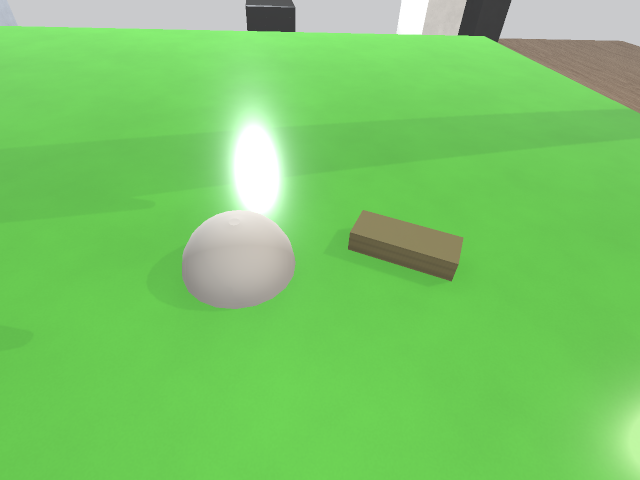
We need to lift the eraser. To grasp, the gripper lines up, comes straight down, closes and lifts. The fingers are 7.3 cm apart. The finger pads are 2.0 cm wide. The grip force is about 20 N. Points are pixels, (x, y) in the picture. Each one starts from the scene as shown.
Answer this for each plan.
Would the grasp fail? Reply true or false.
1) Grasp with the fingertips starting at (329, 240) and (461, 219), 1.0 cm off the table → true
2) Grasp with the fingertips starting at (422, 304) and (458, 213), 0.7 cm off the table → false
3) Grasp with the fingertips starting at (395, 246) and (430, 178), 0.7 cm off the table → true
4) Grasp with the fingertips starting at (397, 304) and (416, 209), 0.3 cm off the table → false
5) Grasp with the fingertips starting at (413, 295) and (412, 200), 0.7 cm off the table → false
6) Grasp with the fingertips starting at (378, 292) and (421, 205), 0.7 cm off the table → false
